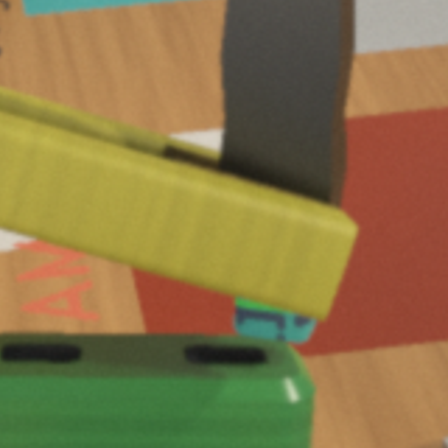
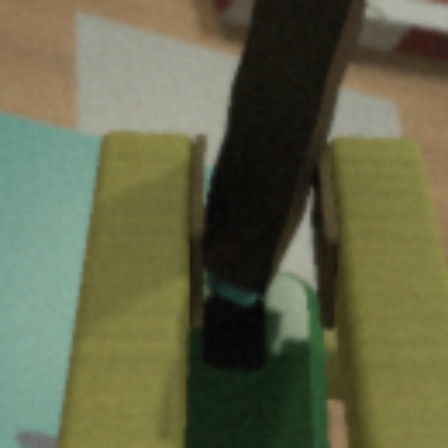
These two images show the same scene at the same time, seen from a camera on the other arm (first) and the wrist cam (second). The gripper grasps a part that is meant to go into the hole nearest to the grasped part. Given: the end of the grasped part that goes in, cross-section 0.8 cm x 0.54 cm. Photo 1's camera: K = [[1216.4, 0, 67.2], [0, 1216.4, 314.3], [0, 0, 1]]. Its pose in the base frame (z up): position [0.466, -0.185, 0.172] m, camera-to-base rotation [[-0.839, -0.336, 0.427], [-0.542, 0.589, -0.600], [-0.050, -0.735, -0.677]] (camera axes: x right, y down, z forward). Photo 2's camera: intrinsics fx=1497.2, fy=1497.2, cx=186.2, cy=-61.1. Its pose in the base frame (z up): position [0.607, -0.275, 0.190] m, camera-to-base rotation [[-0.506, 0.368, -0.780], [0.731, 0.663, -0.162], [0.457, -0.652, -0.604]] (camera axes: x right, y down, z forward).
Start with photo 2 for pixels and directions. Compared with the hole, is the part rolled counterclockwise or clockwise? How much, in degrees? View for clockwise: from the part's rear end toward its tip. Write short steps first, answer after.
Across its tip, its midline runs from (215, 258) to (266, 280)
Matched to the hole, that would run from (213, 266) to (267, 272)
So it's rolled about 22° clockwise
Answer: 22 degrees clockwise
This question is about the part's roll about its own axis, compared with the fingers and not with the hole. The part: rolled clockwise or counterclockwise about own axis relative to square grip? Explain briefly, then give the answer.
Across its tip, its midline runs from (215, 258) to (266, 280)
Square in the fingers, that would run from (213, 266) to (267, 272)
So it's rolled about 22° clockwise
Answer: clockwise
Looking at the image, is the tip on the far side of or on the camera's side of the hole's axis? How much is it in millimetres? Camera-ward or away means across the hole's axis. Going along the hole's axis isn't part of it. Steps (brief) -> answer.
Photo 2: tip at (240, 269), hole at (234, 331)
Photo 1: tip at (274, 329), hole at (225, 354)
Let g be the gap along the axis, d the offset away from photo 2's camera, and s the offset to the right in photo 2
s ≈ -0.1 mm
In photo 2 it looks 5.9 mm out along the axis: 0.59 g + 0.81 d = 5.9
In photo 1 it looks 3.0 mm out along the axis: 0.94 g + 0.01 d - 0.34 s = 3.0
Solving: g = 3.1 mm, d = 5.0 mm
Answer: 5.0 mm to the far side
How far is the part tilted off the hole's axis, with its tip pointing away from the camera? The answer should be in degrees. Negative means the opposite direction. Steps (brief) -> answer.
Tip at (240, 269)
30 mm back along its center line: (298, 55)
If it were straight, that would be at (264, 46)
The difference has a component of 3.8 px towards the camera
At about 8.04 px/mm, that's 3.8 / 8.04 = 0.5 mm
Its rear end leans asin(0.5 / 30) = 1° that way, so its tip points away from the camera
Answer: 1
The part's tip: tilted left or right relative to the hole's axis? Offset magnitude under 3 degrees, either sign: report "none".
left
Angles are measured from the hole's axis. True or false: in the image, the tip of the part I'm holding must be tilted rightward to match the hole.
True
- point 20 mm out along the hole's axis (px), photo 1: (233, 170)
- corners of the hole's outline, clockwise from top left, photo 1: (182, 344), (262, 345), (270, 365), (186, 364)
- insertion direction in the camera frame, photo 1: [0.00, 0.95, 0.31]
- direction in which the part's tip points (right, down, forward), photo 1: [0.02, 0.92, 0.40]
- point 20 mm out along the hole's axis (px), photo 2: (249, 193)
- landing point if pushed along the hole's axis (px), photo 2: (238, 289)
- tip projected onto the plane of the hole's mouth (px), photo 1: (273, 356)
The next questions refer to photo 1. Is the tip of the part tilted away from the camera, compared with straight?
Yes
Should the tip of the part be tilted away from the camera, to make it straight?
No
